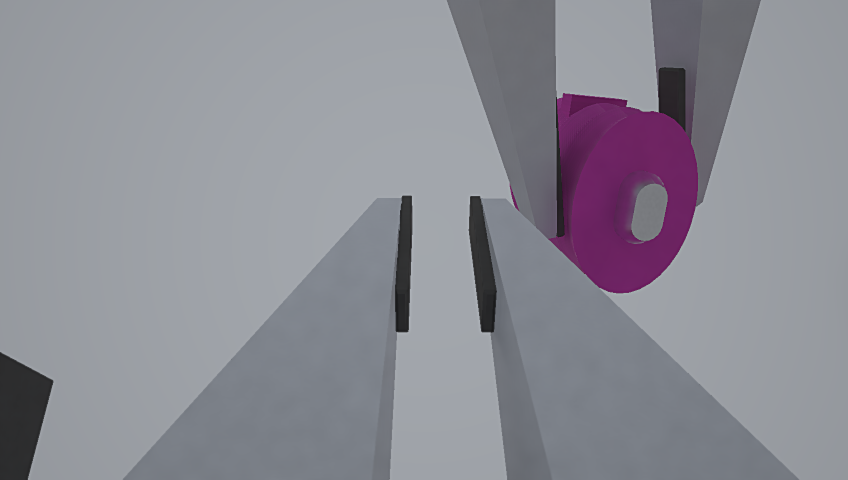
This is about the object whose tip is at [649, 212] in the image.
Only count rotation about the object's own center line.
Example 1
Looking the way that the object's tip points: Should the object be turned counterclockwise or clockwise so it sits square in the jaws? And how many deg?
Clockwise, 13 degrees
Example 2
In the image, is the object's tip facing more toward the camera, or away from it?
Toward
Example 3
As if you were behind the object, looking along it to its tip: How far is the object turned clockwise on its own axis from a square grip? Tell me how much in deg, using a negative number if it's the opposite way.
-13
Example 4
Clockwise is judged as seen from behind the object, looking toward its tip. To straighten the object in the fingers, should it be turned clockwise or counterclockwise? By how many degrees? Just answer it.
Clockwise, 13 degrees
